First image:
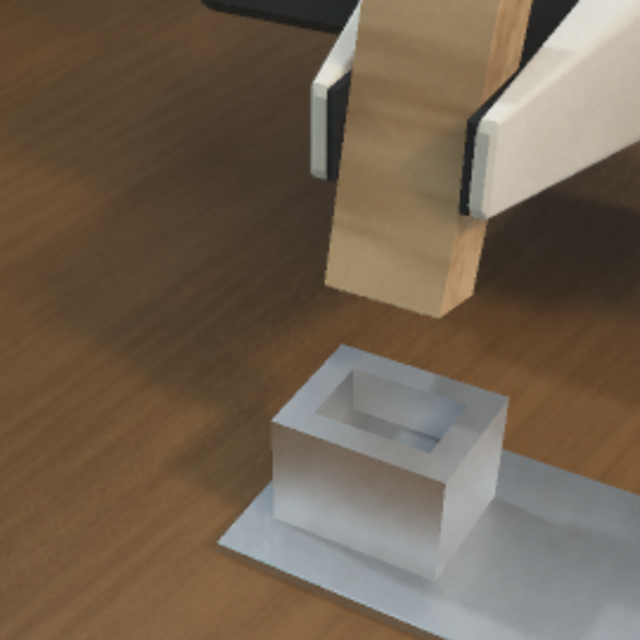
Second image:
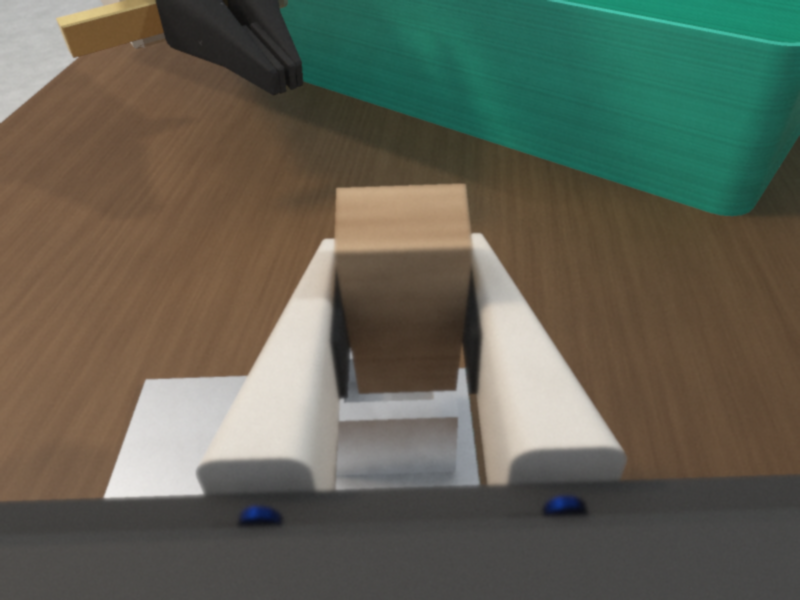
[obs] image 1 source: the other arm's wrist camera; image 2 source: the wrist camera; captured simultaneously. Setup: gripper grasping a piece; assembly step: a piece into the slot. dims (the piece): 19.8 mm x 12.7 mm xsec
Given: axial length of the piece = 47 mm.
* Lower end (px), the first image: (398, 291)
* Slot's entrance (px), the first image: (390, 409)
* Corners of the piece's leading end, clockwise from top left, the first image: (324, 286), (361, 265), (471, 296), (439, 320)
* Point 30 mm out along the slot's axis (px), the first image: (400, 244)
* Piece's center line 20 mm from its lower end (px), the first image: (419, 163)
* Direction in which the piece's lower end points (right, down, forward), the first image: [-0.07, 0.82, 0.57]
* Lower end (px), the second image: (406, 365)
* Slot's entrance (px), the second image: (388, 378)
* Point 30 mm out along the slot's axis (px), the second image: (382, 282)
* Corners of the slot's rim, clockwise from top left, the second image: (346, 358), (430, 355), (434, 399), (343, 402)
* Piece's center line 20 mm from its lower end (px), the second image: (405, 314)
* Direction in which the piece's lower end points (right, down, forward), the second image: [0.02, 0.55, 0.83]
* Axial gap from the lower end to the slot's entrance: 15.2 mm
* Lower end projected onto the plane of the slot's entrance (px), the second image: (408, 410)
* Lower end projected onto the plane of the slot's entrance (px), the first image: (393, 369)
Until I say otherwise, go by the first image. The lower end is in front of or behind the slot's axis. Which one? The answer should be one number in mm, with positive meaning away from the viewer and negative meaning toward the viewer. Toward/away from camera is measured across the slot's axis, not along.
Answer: 10.6
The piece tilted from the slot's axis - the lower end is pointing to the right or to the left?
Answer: Left
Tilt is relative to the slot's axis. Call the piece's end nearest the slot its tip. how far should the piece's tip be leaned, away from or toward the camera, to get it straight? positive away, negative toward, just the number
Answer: +13°
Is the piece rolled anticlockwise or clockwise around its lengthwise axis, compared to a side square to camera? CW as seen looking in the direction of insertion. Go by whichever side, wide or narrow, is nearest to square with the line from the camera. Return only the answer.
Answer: Clockwise
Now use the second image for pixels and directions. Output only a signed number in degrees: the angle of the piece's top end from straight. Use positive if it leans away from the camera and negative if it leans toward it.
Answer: -14
